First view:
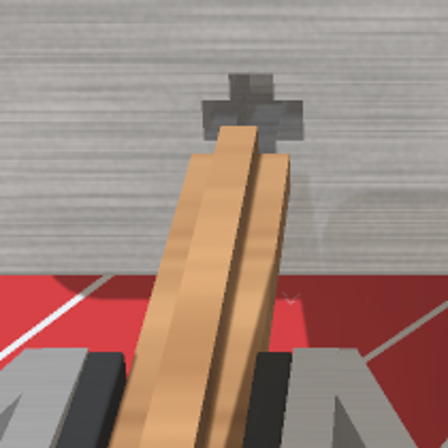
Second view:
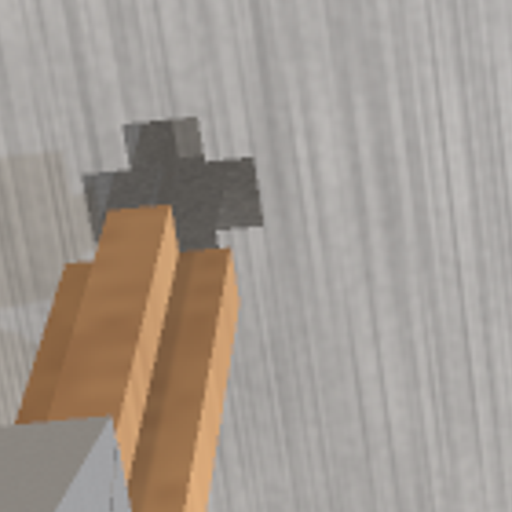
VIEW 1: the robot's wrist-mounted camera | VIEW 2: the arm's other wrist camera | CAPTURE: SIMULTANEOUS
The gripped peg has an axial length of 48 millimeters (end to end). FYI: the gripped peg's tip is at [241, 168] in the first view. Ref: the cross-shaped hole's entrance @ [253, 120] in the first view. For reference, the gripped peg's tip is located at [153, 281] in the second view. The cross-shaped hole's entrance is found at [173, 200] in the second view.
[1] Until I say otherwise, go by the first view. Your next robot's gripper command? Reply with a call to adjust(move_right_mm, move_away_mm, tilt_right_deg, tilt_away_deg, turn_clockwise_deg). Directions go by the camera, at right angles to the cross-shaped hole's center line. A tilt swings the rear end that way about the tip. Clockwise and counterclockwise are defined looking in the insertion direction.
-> adjust(0.1, -0.1, 0, 0, 0)
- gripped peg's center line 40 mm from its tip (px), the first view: [186, 434]
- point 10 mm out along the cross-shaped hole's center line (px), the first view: [243, 164]
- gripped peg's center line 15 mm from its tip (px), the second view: [120, 418]
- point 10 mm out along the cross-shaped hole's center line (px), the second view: [156, 275]
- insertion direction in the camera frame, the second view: [0.00, -0.44, 0.90]
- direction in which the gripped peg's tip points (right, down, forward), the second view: [0.01, -0.44, 0.90]
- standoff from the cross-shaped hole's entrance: 10.8 mm
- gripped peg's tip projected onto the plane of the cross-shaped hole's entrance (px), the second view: [172, 199]
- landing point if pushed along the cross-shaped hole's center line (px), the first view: [252, 120]
